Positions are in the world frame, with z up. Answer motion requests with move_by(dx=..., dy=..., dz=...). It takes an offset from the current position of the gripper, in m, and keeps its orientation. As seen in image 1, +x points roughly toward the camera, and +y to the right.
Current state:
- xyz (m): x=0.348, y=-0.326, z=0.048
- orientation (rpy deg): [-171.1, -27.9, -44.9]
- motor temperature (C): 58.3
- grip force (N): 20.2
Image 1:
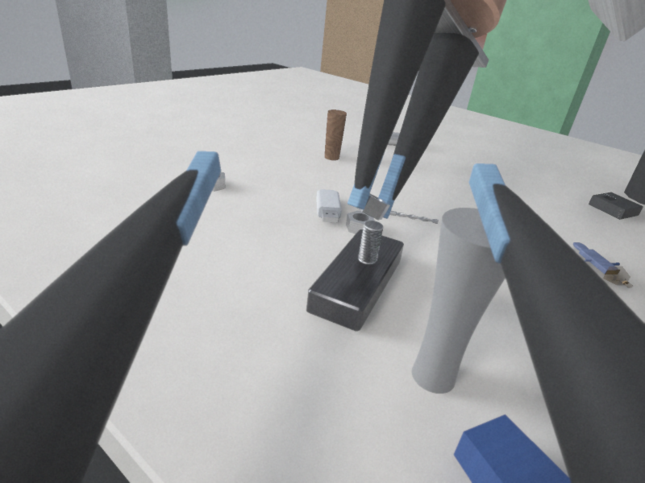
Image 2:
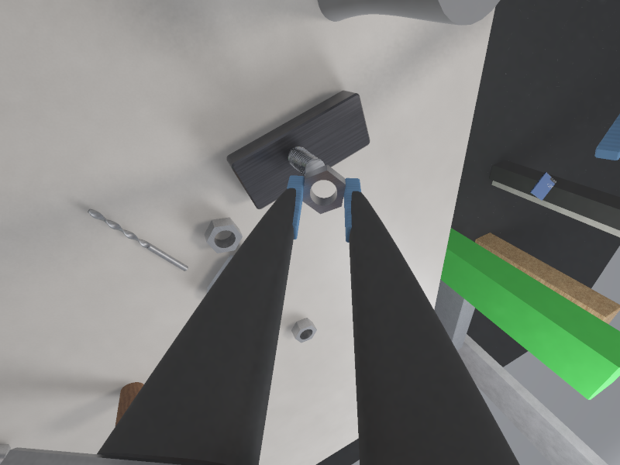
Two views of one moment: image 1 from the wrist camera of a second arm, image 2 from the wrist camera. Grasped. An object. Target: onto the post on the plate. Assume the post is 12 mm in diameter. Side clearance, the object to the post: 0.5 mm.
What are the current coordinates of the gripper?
x=0.348, y=-0.326, z=0.048

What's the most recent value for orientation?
[-171.1, -27.9, -44.9]

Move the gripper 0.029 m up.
move_by(dx=0.000, dy=0.000, dz=0.029)
